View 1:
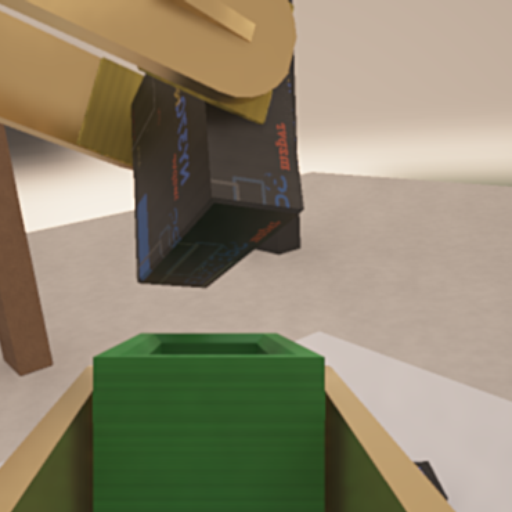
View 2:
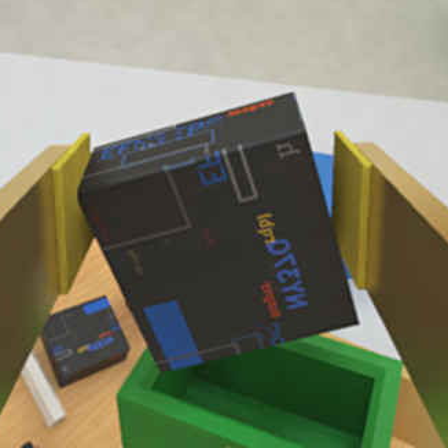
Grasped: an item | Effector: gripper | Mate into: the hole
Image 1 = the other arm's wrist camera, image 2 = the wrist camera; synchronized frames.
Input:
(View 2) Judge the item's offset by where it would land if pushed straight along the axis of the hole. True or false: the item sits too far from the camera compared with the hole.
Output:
True
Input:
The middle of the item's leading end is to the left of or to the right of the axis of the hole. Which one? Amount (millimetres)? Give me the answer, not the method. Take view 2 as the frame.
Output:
Left, 2 mm
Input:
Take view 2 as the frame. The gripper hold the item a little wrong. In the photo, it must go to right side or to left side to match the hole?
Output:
Right side
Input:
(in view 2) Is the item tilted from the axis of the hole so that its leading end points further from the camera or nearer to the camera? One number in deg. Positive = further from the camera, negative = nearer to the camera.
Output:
-1
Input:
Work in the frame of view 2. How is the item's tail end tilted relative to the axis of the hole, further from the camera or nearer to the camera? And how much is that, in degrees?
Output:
Further, 1°
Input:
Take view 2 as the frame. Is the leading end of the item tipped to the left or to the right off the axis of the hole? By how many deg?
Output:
Right, 17°
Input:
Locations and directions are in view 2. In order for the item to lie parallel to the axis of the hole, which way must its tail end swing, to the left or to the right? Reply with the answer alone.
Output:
Right
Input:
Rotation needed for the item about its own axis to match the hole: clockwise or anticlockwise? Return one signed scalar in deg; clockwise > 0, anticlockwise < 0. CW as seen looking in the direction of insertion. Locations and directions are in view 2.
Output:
24
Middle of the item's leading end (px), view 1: [209, 253]
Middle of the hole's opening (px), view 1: [208, 341]
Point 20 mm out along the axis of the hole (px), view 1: [208, 239]
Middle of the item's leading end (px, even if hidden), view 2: [256, 320]
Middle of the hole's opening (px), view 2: [264, 377]
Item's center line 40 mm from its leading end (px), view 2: [201, 170]
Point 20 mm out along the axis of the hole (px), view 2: [267, 315]
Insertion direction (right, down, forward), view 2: [-0.01, 0.89, 0.45]
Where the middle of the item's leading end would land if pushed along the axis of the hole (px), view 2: [254, 373]
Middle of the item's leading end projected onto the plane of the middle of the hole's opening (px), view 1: [209, 340]
